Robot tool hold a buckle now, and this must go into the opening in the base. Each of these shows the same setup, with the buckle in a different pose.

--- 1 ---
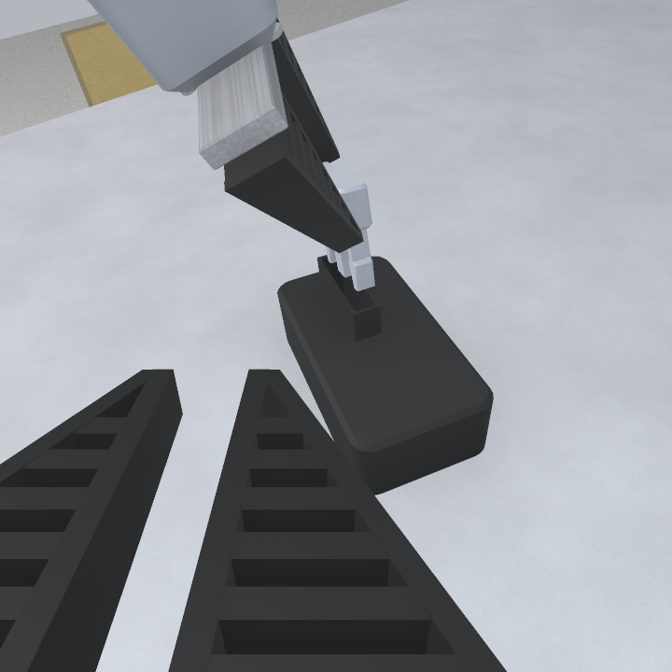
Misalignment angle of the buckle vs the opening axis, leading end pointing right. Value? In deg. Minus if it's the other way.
+4.5
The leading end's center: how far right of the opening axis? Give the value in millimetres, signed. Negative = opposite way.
+1.7

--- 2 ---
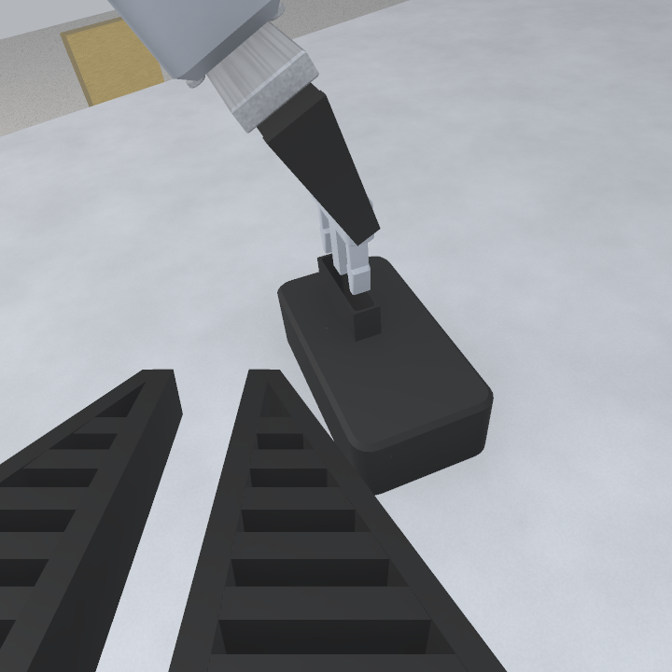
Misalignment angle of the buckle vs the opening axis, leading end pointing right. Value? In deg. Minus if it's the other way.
0.0
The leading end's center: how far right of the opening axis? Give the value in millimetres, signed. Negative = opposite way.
0.0

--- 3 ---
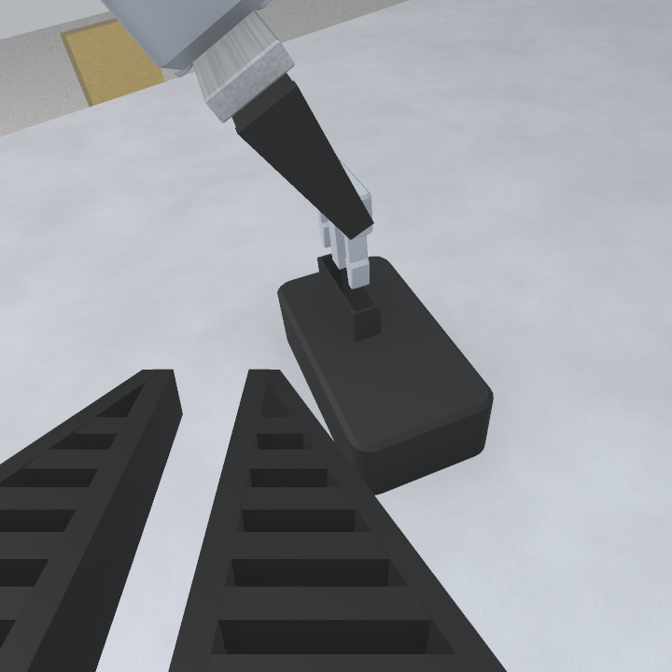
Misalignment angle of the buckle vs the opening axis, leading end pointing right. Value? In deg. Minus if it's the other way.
+0.1
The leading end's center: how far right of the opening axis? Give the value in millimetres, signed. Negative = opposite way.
-0.2

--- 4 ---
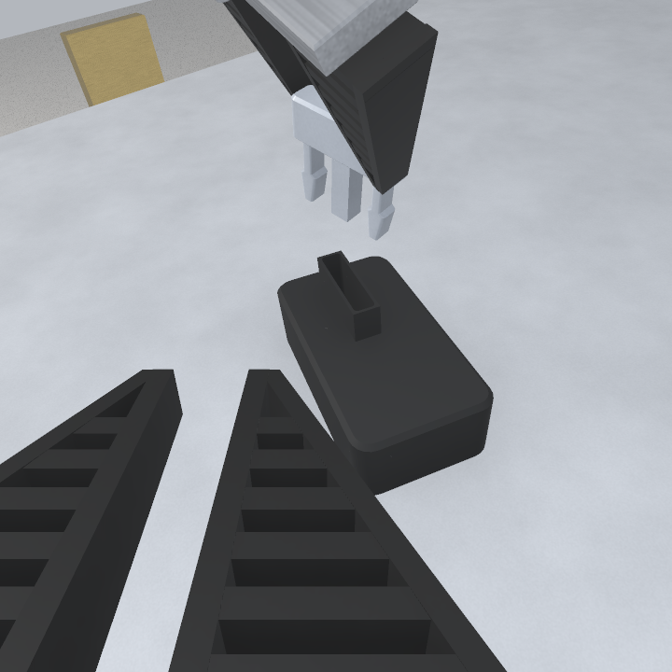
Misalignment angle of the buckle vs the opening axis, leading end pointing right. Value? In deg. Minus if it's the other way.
-5.7
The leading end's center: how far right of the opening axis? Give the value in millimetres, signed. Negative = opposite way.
+1.9

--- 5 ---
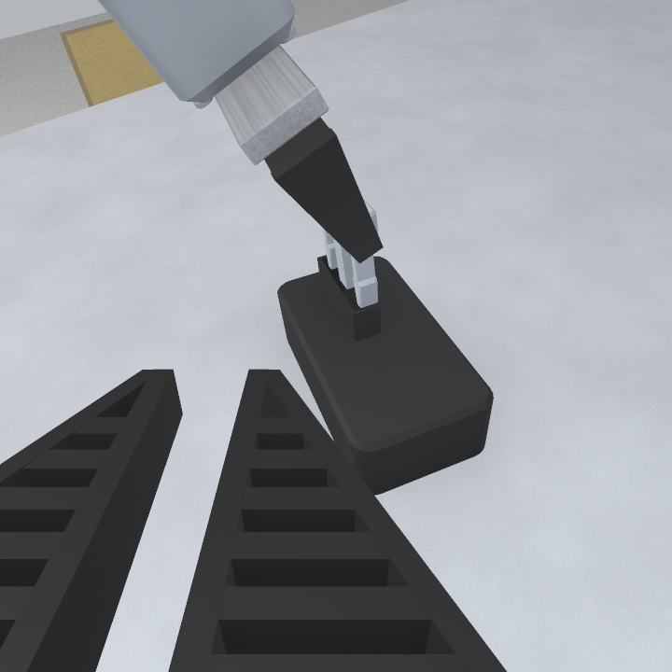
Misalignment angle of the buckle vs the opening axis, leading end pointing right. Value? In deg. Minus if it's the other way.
+2.4
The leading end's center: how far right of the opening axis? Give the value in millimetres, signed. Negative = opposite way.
+2.0

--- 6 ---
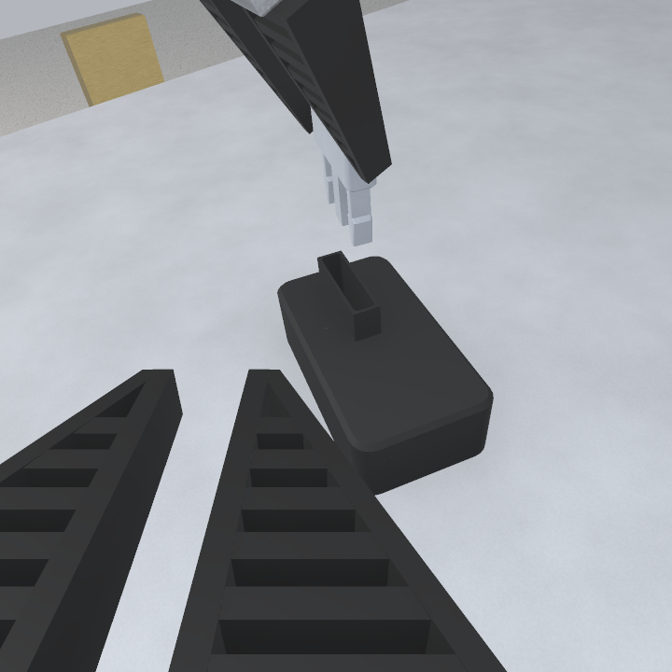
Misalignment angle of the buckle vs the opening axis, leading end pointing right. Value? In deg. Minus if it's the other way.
-0.1
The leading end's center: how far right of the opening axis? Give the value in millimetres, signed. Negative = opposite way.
+2.7

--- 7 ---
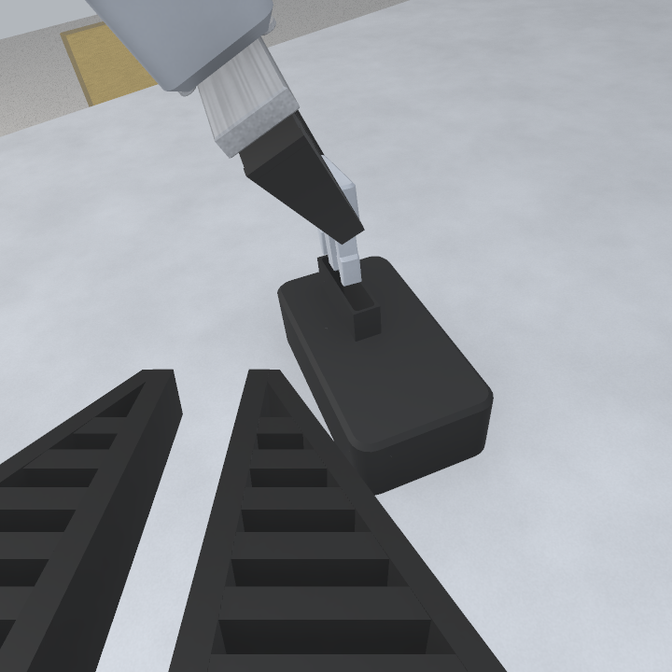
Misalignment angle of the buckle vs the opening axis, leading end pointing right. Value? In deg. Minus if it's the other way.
+2.6
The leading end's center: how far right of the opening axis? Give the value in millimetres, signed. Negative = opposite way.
-1.8

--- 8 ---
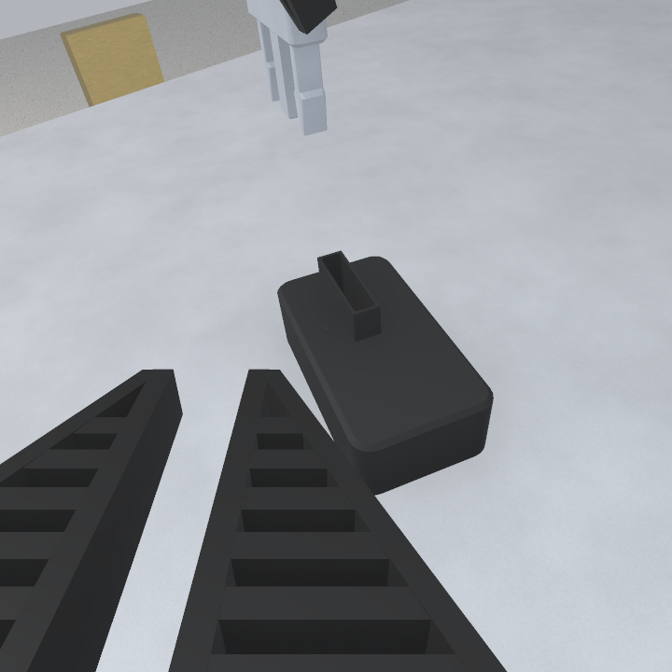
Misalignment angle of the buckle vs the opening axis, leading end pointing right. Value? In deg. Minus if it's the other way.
-0.6
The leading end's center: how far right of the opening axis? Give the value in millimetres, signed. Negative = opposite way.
-10.2
